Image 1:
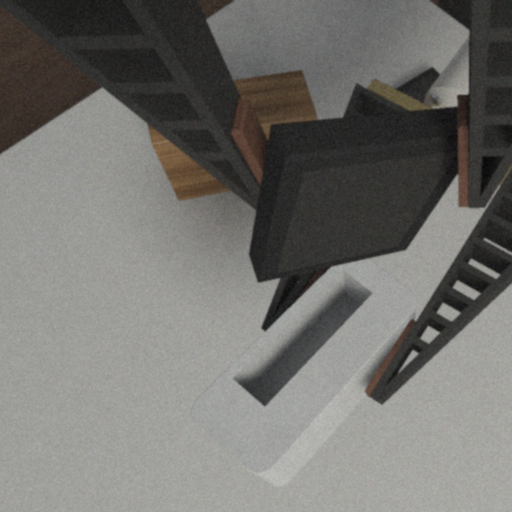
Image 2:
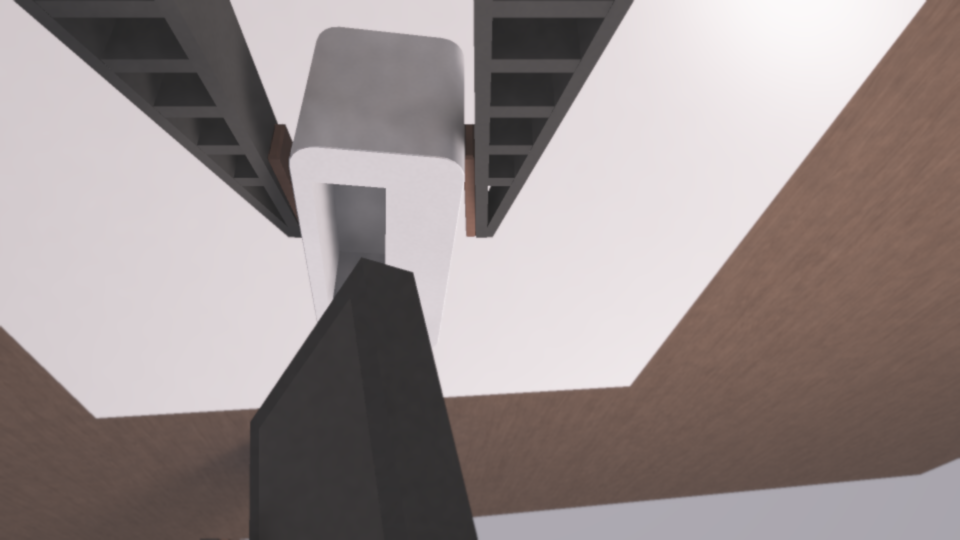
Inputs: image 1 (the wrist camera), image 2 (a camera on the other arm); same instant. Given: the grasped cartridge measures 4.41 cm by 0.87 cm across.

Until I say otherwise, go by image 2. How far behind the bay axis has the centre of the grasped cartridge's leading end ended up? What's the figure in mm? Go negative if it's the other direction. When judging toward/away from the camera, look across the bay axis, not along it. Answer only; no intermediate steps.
-16.5
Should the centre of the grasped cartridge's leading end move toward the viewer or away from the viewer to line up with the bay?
Away
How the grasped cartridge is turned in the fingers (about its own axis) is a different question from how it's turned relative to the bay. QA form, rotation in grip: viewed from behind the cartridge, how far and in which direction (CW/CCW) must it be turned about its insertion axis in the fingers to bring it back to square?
23.3° CW
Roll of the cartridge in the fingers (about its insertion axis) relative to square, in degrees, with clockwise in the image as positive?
-23.3°
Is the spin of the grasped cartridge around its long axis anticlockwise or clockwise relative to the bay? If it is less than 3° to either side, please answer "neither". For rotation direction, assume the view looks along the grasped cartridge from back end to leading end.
Clockwise
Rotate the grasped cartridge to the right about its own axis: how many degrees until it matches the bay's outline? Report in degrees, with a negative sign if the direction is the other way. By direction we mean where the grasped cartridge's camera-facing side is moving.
-28.5
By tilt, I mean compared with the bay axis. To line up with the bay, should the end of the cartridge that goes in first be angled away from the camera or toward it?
toward
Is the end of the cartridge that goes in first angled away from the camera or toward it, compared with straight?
away
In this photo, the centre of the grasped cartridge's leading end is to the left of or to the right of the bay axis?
Left
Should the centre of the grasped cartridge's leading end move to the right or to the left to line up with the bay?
Right
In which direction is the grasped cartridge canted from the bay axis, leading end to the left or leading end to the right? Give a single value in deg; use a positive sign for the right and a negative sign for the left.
-10.7
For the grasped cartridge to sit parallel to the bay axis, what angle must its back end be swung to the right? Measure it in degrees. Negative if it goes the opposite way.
-10.7
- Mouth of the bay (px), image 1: (305, 334)
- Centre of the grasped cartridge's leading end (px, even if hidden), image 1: (331, 253)
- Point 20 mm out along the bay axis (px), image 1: (297, 310)
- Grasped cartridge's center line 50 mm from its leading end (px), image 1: (375, 152)
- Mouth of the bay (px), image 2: (354, 261)
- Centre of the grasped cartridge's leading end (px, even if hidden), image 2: (324, 349)
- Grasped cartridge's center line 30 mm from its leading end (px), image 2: (340, 526)
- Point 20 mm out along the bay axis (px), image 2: (343, 342)
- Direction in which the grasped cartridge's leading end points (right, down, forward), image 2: [-0.24, -0.71, 0.66]
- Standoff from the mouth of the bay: 30.1 mm
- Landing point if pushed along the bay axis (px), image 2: (344, 211)
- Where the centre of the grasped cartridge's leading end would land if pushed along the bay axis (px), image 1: (338, 295)
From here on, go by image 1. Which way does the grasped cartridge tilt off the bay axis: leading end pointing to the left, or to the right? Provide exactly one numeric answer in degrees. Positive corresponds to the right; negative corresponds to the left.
-14.9
